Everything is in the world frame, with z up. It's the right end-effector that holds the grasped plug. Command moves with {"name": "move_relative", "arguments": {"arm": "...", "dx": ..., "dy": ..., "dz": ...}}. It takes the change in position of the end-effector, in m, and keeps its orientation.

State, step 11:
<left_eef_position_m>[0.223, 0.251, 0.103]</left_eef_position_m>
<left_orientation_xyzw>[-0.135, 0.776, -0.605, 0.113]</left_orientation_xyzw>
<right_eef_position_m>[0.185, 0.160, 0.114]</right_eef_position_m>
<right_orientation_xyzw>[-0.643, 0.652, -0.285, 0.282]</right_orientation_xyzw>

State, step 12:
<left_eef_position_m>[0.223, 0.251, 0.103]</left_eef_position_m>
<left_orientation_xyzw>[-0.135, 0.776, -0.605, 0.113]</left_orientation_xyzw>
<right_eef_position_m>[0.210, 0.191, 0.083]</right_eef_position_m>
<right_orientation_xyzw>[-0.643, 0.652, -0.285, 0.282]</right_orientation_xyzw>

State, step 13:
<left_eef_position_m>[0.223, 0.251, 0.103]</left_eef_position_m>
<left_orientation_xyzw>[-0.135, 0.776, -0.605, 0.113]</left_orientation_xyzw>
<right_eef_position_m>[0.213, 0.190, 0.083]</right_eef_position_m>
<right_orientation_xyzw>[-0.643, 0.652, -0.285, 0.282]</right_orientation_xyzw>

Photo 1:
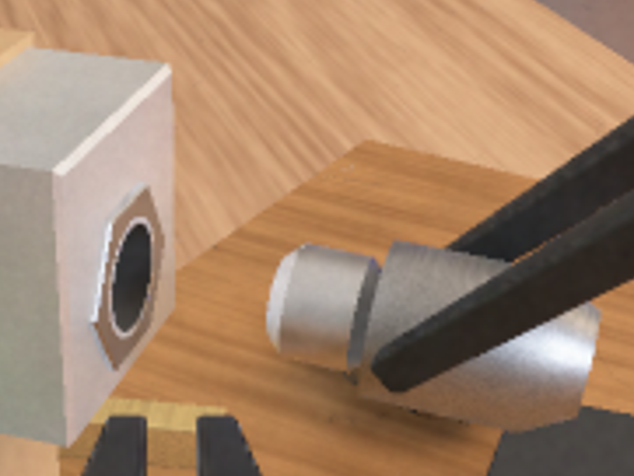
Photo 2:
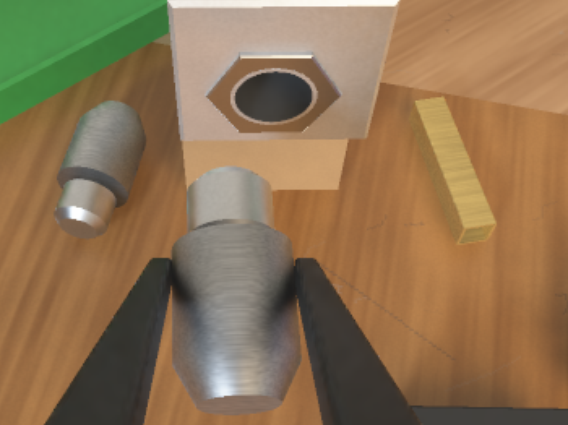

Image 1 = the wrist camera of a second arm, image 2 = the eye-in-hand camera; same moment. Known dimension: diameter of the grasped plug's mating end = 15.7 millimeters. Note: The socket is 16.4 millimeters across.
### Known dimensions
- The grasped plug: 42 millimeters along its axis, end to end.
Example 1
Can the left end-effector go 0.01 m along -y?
{"name": "move_relative", "arguments": {"arm": "left", "dx": 0.000, "dy": -0.010, "dz": 0.000}}
